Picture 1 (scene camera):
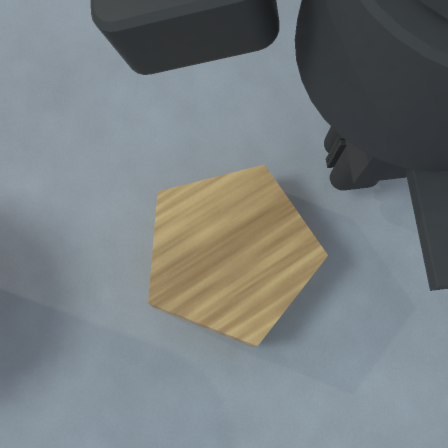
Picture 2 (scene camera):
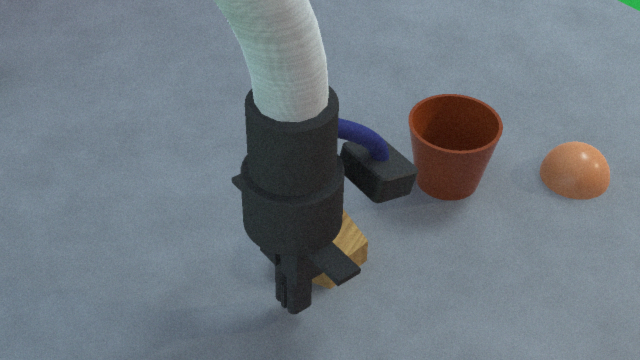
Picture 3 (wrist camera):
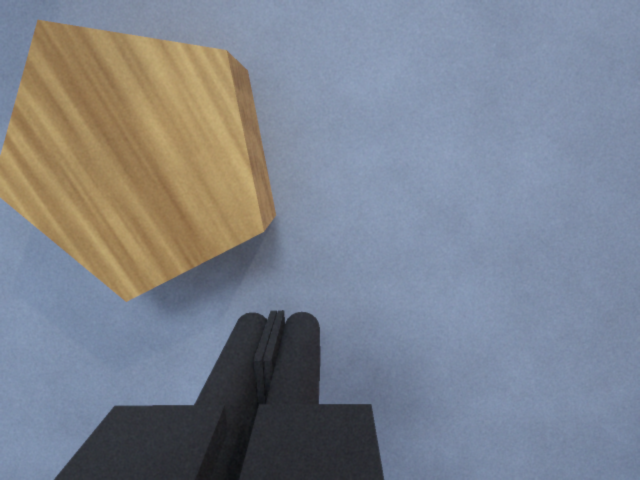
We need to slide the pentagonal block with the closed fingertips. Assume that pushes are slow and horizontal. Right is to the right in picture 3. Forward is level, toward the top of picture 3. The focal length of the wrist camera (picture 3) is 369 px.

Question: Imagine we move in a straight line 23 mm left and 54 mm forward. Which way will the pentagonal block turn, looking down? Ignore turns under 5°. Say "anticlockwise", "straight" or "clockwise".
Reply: anticlockwise

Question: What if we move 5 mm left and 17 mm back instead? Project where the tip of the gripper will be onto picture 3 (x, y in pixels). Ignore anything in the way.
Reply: [266, 385]

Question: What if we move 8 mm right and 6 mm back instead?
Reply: [303, 357]
